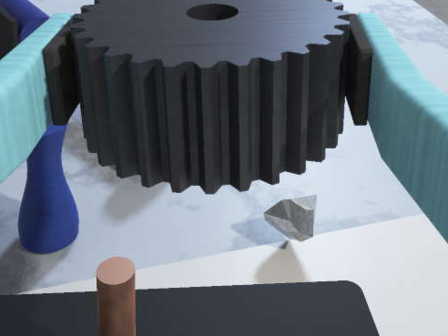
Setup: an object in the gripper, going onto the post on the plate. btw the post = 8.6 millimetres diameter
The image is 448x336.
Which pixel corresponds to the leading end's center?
(215,116)
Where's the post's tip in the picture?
(115,270)
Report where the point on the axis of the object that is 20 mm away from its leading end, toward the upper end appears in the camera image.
(212,20)
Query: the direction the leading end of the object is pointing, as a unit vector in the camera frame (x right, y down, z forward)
[0.00, 0.93, 0.37]
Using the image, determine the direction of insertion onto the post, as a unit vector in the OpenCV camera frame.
[-0.07, 0.93, 0.37]
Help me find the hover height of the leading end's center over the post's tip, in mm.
43.4 mm
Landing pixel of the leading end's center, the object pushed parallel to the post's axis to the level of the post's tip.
(206,287)
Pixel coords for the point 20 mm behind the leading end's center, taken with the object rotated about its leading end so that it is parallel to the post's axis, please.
(220,20)
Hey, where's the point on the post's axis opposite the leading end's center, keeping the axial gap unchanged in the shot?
(111,101)
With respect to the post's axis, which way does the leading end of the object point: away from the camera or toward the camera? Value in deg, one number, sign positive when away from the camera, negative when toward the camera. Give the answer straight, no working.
-1
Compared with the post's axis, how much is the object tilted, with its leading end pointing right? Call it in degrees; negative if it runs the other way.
+4
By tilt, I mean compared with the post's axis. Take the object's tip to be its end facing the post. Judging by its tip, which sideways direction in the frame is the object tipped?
Right
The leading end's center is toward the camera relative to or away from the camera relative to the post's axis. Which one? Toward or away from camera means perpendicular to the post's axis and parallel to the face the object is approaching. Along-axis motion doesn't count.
Toward
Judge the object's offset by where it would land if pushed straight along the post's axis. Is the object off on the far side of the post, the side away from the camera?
No
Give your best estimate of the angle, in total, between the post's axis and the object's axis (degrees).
4°
